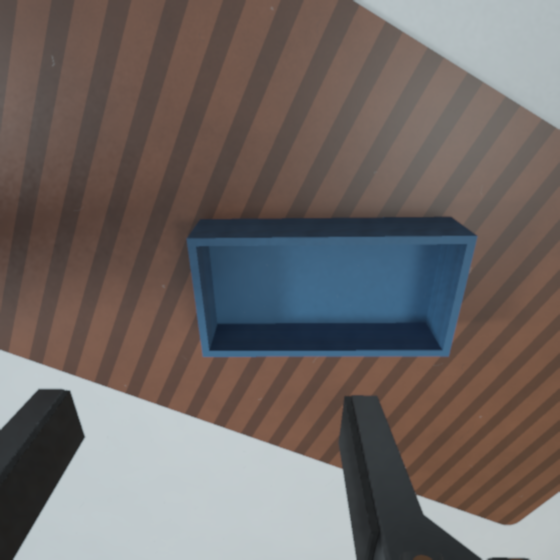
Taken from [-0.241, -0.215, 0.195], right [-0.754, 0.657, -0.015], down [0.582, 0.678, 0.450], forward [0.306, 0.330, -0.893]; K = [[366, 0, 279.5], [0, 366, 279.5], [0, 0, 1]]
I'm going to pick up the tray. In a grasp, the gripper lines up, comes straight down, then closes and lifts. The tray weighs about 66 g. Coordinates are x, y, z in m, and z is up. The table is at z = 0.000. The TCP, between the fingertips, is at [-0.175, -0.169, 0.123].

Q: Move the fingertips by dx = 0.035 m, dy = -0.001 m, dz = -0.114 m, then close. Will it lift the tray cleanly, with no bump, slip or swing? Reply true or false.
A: true
